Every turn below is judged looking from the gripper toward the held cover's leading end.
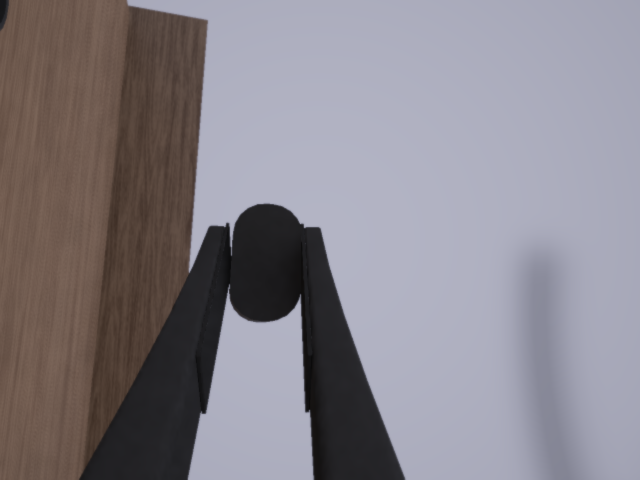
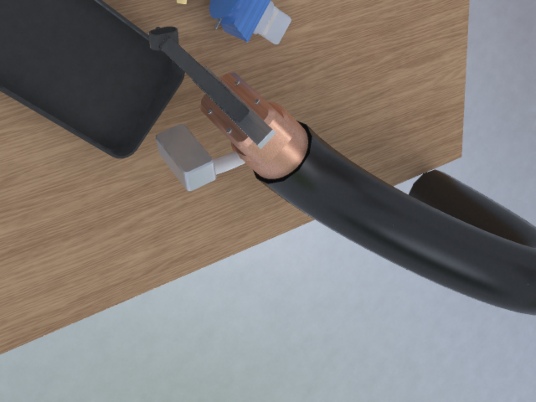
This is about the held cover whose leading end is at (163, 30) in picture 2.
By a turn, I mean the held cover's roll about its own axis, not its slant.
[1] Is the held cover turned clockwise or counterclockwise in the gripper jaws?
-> Clockwise

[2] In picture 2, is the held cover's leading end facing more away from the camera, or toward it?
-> Toward

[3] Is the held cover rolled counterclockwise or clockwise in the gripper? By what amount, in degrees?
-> Clockwise, 1.6°
